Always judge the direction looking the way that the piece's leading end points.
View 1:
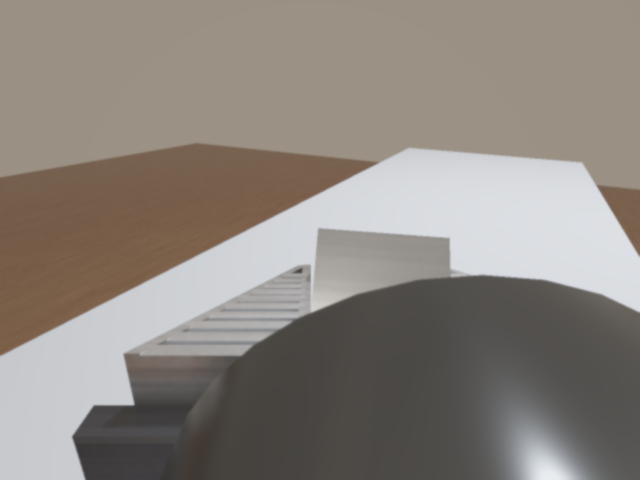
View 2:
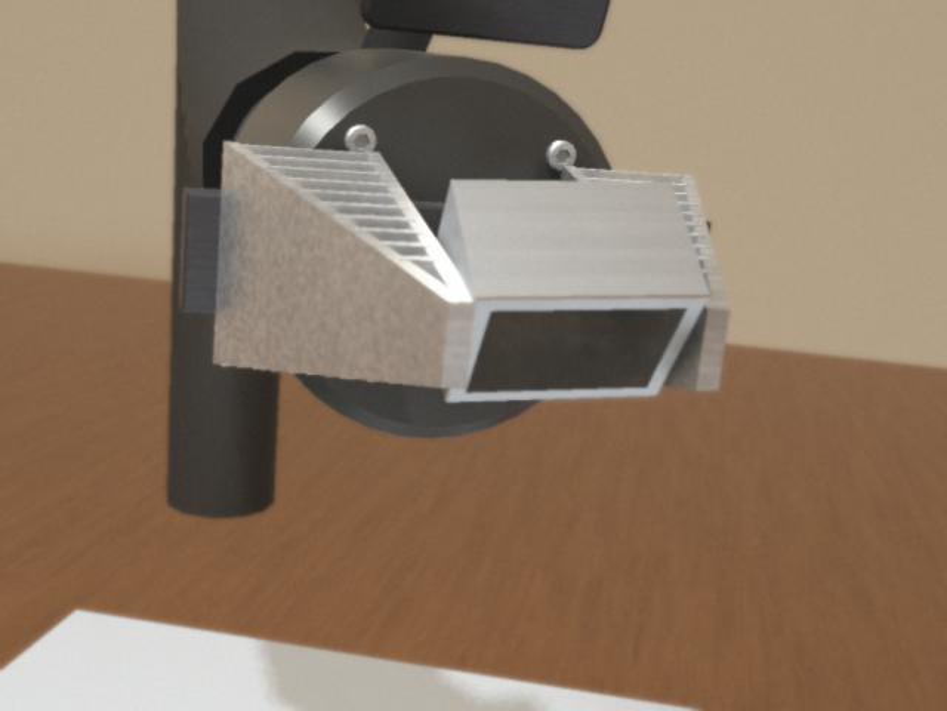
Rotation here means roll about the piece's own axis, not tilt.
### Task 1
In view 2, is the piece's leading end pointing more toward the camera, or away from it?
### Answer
toward

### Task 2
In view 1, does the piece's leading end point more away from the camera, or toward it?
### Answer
away

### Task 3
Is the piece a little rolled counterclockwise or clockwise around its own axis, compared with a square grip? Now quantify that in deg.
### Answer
4.8 deg clockwise
